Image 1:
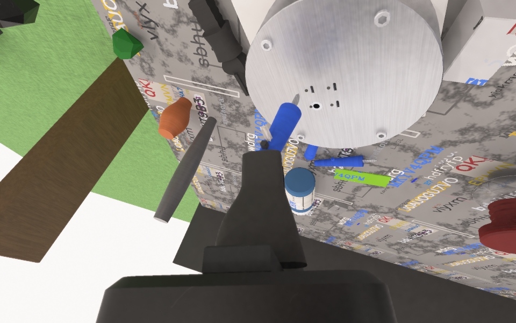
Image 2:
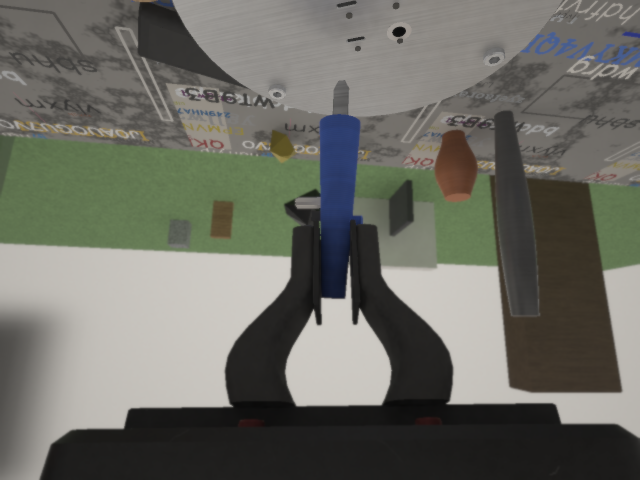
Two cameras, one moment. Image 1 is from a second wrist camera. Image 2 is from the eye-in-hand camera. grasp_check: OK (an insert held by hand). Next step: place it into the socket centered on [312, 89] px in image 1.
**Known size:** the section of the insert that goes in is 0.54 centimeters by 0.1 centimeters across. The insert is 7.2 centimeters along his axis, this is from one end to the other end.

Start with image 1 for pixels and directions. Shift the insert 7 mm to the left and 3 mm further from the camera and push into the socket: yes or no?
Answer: No. That move goes the wrong way. Tilt the insert's tail end 8 degrees to the right, pivoting on its tip. Move the insert 7 mm to the right and 3 mm further from the camera. Then slide it straight in.
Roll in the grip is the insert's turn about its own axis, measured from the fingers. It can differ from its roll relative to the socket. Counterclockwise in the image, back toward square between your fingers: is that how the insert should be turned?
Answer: No
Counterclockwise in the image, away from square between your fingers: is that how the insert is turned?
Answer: Yes
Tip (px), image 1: (299, 95)
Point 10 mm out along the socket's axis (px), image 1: (309, 100)
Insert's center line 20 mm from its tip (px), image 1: (287, 118)
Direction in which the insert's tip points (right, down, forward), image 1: [0.41, -0.78, 0.46]
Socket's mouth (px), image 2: (355, 39)
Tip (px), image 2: (341, 80)
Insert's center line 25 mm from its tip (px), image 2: (339, 152)
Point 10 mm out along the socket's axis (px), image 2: (355, 66)
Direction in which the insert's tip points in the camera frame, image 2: [0.04, -0.99, 0.11]
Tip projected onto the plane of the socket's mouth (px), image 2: (342, 53)
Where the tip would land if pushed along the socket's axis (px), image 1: (302, 83)
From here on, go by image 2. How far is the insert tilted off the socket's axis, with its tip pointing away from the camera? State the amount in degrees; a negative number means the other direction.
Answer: -8
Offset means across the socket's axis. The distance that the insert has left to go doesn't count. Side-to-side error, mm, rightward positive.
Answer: -5 mm
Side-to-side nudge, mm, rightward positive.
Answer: 5 mm
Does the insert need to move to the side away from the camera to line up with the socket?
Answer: No
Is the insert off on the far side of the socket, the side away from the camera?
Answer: Yes
